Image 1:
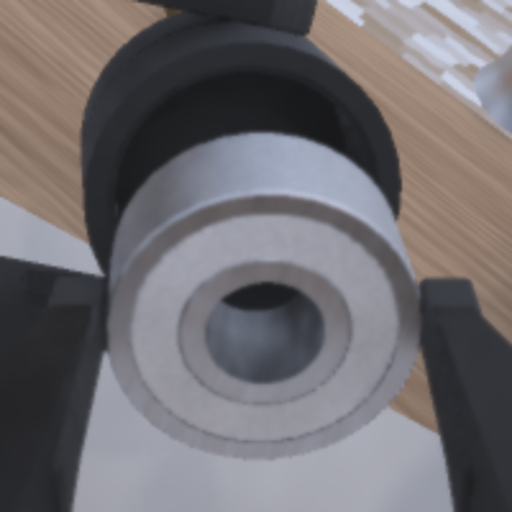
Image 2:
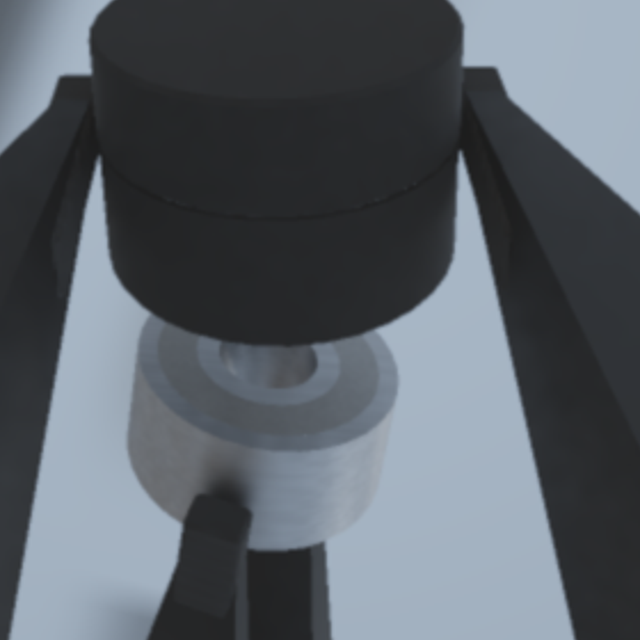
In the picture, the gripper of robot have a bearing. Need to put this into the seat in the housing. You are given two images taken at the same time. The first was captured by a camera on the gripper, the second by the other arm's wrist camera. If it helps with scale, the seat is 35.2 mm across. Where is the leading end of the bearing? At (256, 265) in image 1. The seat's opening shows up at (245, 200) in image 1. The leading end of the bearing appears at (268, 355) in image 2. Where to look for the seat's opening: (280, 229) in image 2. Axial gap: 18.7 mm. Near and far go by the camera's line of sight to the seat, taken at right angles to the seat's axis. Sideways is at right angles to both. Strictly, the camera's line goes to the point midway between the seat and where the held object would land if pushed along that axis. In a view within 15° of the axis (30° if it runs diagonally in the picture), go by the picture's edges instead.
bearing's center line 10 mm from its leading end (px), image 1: (262, 310)
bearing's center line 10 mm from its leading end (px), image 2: (258, 417)
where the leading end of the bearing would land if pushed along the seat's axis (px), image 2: (264, 234)
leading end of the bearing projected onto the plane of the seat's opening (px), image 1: (234, 213)
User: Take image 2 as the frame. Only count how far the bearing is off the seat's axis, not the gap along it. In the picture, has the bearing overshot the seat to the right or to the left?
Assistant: It has overshot to the left.
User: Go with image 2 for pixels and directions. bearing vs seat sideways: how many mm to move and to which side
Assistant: 2.1 mm, right
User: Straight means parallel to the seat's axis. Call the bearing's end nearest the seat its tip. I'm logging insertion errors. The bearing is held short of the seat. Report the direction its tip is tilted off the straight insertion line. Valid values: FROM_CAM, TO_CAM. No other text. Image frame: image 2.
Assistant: FROM_CAM
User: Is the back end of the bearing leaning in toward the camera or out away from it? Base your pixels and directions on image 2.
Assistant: toward
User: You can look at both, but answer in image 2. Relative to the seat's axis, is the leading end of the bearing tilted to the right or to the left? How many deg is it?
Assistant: 9° right
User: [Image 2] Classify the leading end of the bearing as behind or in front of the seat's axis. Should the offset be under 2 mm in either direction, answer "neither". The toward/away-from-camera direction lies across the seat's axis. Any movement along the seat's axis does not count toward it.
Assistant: neither
